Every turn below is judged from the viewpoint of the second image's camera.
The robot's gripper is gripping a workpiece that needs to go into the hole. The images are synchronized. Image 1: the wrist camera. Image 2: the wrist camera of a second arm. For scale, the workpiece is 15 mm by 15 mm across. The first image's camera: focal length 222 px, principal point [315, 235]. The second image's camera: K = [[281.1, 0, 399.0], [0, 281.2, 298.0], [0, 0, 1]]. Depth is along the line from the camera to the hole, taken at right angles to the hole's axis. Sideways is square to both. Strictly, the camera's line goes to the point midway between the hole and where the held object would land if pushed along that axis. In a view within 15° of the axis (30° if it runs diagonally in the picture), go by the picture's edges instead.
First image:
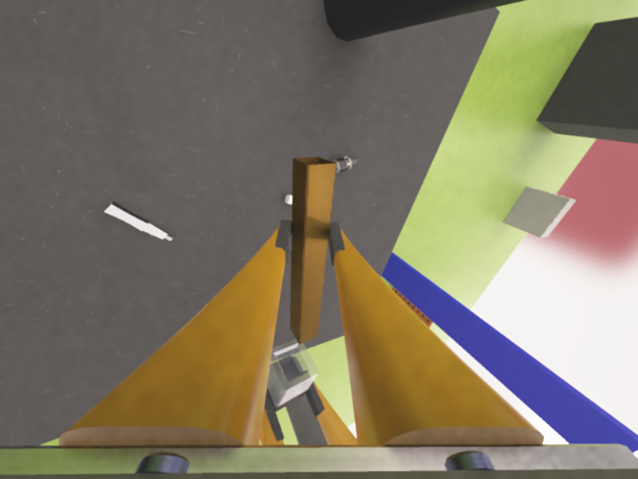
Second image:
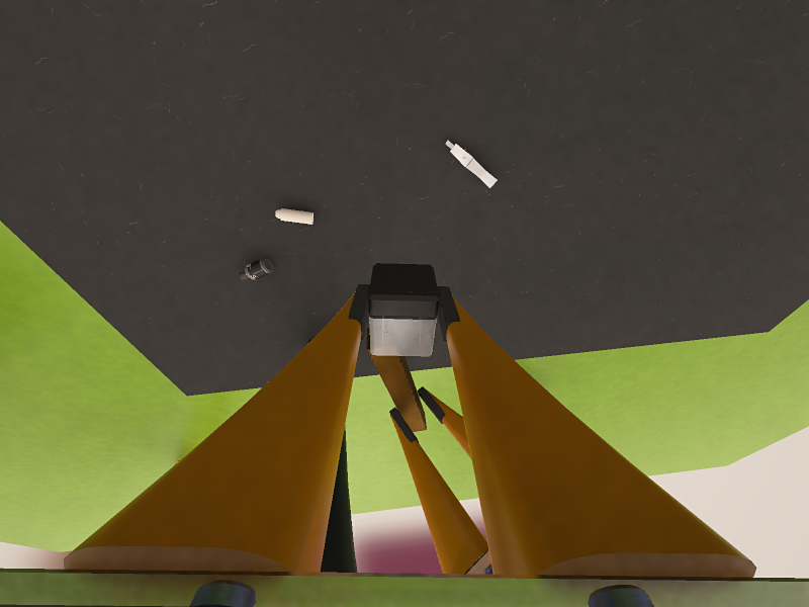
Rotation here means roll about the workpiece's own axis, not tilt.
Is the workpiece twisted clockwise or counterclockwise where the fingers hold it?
clockwise
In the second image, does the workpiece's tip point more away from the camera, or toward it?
toward
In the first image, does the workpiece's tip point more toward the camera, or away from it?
away
